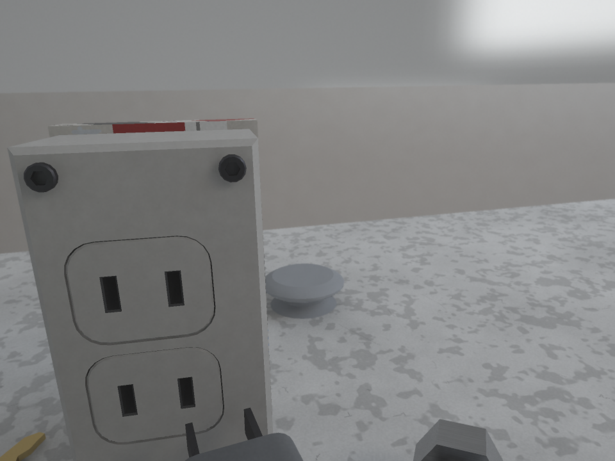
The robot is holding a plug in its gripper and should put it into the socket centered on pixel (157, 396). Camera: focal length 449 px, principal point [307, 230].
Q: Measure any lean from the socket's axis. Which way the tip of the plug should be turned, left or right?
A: It should be turned to the right.

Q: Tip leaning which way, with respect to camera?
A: Away from the camera.

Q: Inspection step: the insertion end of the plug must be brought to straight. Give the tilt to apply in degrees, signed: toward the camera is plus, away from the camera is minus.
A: 2°

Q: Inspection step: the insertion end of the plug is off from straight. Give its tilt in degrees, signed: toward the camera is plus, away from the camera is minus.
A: -2°

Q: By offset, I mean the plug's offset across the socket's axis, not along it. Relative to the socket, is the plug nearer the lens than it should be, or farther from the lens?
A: Farther

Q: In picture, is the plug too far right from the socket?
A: Yes

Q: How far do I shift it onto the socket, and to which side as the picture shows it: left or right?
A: 14.0 mm to the left

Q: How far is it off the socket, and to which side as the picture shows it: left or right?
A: 14.0 mm to the right
